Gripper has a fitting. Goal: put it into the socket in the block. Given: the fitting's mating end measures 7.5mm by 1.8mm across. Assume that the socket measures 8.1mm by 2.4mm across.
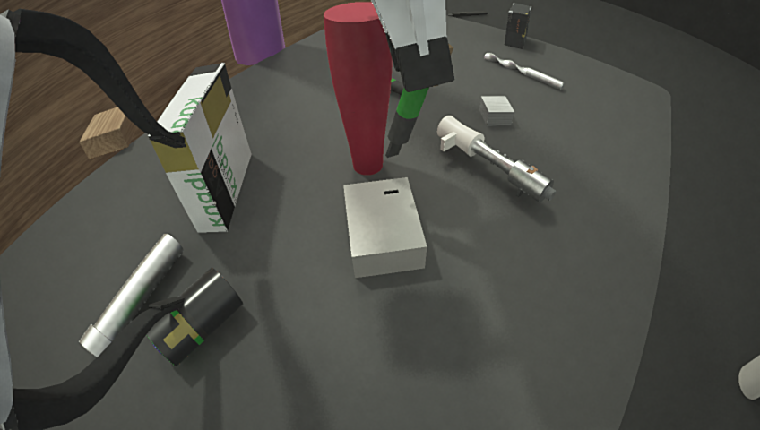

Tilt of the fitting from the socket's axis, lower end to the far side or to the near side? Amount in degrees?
Far side, 6.2°
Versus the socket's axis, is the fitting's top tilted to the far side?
No
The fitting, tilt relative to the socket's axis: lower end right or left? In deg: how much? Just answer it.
Left, 15.0°
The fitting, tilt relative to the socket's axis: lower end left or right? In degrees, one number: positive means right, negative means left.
-15.0
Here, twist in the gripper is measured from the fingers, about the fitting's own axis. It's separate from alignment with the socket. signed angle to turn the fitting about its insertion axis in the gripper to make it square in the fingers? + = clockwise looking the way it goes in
+26.8°
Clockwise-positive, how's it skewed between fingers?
-26.8°
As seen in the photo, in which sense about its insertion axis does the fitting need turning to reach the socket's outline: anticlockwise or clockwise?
clockwise
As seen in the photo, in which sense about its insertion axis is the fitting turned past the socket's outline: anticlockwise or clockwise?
anticlockwise
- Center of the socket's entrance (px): (391, 192)
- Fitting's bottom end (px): (391, 155)
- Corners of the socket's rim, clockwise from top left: (384, 191), (397, 189), (398, 192), (384, 194)
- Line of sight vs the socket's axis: 45.5°
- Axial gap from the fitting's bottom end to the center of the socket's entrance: 27 mm
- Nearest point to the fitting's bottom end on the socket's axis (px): (390, 156)
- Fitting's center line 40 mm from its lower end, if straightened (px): (390, 90)
